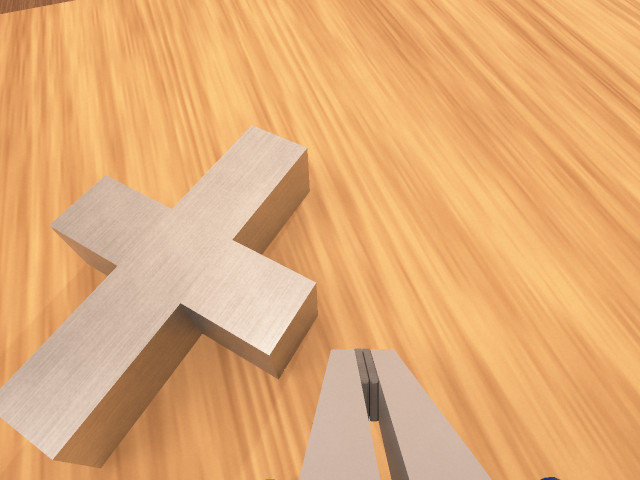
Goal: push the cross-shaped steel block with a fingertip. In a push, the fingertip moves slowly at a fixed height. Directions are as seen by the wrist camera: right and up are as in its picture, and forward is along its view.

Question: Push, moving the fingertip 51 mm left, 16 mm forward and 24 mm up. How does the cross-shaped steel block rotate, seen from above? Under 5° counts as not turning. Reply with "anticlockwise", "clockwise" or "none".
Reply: none

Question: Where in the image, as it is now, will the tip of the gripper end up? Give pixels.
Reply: [194, 274]
